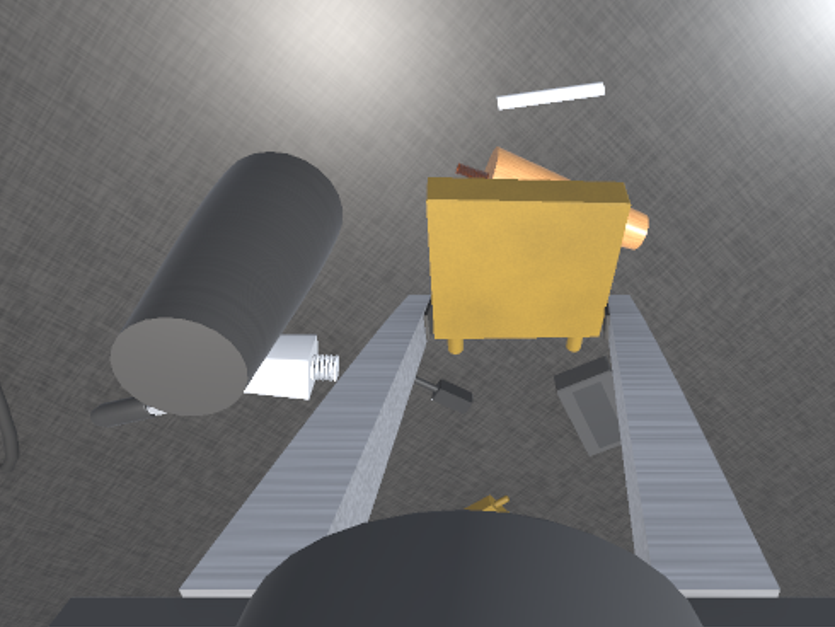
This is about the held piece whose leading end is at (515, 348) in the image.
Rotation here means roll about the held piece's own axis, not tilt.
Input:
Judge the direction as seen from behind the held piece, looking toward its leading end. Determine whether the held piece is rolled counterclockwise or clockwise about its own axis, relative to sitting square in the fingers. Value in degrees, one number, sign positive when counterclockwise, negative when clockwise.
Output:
7
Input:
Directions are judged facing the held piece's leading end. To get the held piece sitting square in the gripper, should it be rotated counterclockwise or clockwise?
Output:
counterclockwise
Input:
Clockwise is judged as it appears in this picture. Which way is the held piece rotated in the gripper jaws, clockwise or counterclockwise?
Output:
counterclockwise
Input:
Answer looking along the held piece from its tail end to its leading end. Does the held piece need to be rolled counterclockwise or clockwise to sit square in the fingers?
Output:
clockwise
